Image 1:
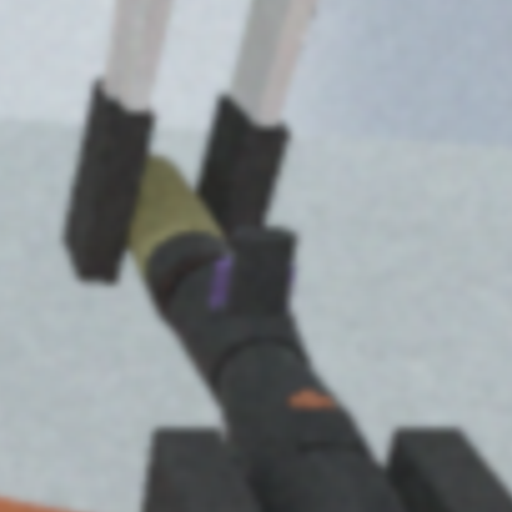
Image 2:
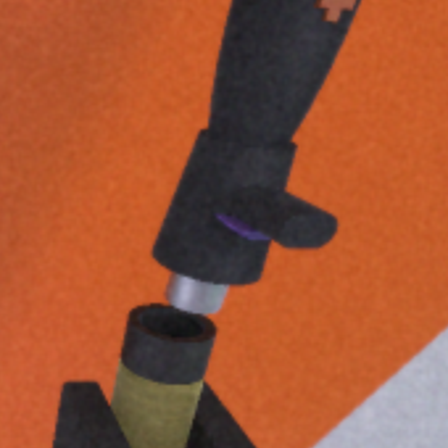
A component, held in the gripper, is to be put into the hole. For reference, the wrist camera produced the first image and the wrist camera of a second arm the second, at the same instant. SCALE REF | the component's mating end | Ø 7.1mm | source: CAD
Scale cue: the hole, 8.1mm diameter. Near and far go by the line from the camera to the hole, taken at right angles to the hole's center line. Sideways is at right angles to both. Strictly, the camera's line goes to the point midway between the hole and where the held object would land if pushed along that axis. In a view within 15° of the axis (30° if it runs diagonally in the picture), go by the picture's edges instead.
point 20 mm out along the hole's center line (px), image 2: (204, 182)

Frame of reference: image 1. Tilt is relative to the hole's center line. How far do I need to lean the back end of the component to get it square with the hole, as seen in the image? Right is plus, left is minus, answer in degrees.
2°

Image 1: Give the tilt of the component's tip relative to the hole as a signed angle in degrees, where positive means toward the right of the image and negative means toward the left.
+2°
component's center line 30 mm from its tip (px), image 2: (273, 58)

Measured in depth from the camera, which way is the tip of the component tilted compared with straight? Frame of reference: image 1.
Away from the camera

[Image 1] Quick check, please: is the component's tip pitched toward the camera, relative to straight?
No

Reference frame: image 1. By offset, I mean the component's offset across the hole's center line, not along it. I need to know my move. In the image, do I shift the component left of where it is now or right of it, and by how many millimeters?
Left of it, 2.0 mm

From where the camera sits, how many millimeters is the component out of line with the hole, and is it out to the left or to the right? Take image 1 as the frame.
2.0 mm, to the right
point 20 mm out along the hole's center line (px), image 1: (248, 382)
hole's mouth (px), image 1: (201, 295)
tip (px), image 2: (191, 301)

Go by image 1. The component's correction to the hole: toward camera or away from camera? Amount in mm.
Away from camera, 2.9 mm.

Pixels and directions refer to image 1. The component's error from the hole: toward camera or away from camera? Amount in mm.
Toward camera, 2.9 mm.
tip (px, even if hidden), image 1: (217, 289)
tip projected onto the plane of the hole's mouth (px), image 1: (206, 270)
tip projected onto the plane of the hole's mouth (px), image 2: (183, 334)
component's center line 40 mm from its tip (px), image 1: (313, 487)
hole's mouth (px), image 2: (171, 322)

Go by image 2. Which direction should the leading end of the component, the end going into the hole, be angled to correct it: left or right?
right
